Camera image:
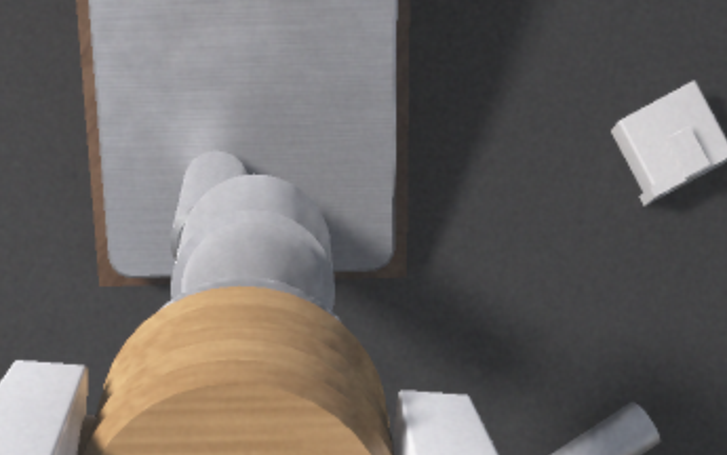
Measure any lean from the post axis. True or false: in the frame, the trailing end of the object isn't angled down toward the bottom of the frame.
False
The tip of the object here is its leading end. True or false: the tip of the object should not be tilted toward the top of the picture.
True
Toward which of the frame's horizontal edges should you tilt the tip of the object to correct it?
Toward the bottom edge
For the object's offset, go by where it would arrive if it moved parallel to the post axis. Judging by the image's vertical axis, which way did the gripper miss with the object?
Up
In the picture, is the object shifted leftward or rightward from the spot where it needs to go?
It's shifted rightward.
